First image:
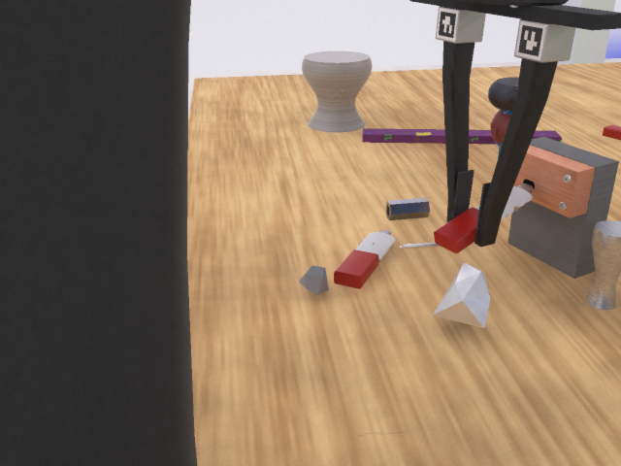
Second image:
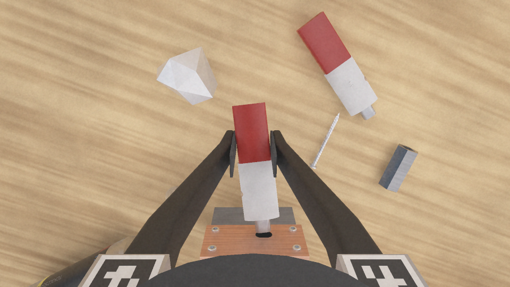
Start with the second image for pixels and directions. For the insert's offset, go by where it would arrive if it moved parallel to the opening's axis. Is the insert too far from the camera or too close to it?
Too far from the camera, by 1.6 mm.
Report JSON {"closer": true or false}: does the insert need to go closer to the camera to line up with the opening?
{"closer": true}
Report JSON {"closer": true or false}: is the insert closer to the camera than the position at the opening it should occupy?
{"closer": false}
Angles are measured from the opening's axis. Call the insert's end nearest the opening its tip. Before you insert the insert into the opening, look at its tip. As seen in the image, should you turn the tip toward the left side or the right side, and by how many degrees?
The left side, 7.2 degrees
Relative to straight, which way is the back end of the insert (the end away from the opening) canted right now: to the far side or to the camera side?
Far side
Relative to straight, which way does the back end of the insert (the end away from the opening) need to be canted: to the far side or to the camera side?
Camera side
